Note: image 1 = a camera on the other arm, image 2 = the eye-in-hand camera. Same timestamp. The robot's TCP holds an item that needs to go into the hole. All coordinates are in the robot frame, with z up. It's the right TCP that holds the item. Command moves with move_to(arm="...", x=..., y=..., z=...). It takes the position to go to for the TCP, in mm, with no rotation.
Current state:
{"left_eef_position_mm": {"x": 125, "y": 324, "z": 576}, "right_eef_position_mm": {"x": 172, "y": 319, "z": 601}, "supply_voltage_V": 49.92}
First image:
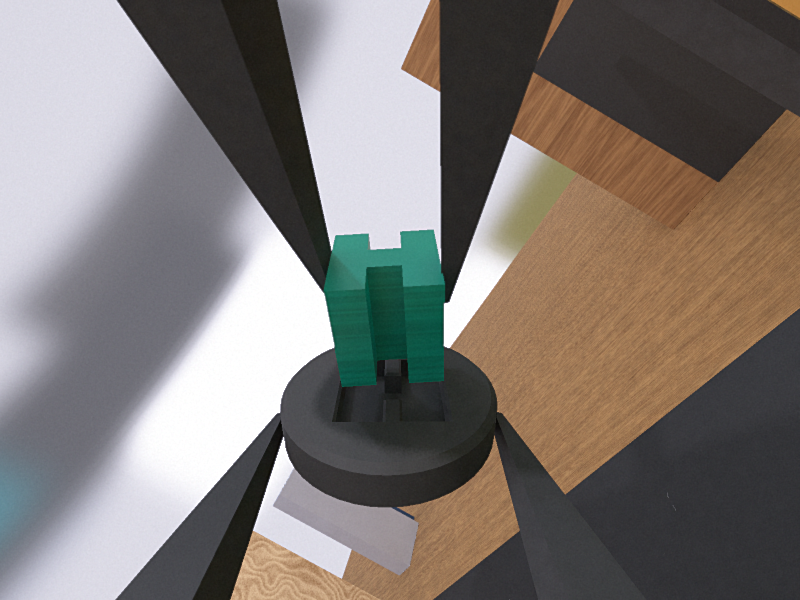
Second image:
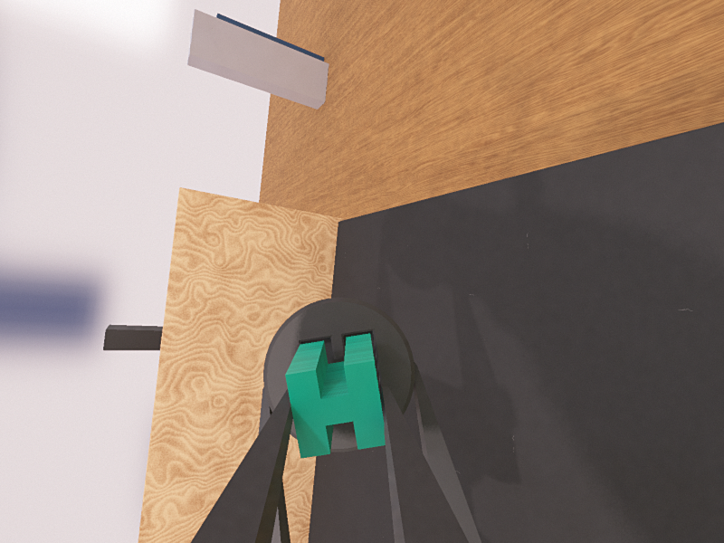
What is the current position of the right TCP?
{"x": 172, "y": 319, "z": 601}
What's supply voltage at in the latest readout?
49.92 V
